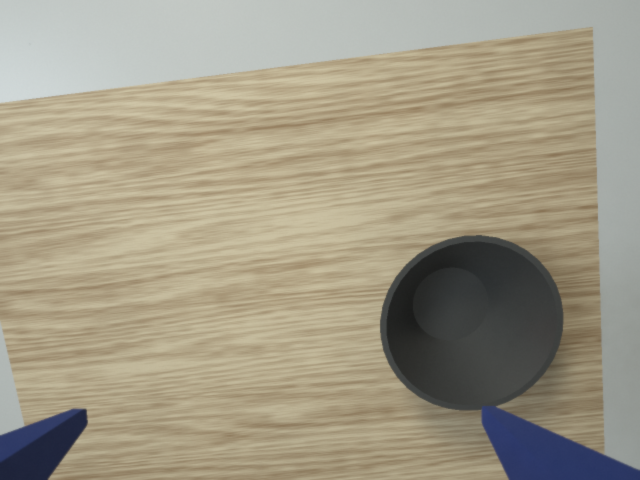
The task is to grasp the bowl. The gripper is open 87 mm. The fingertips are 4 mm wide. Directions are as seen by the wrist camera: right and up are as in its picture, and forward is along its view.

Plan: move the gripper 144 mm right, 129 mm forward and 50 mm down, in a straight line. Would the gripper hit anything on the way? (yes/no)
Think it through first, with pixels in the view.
Path of the gripper's tip: (283, 414) to (580, 410)
Height above the table: 185 mm to 62 mm
Nothing is in the way.
Answer: no
